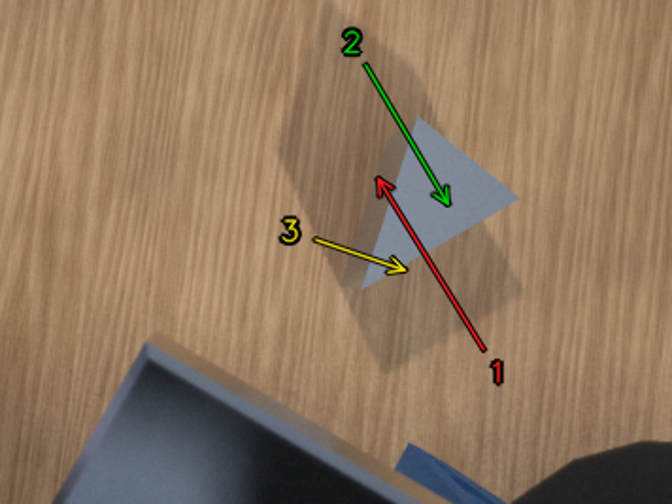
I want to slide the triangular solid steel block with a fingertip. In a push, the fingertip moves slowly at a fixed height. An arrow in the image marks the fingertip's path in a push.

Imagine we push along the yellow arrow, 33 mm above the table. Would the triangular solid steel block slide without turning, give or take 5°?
No
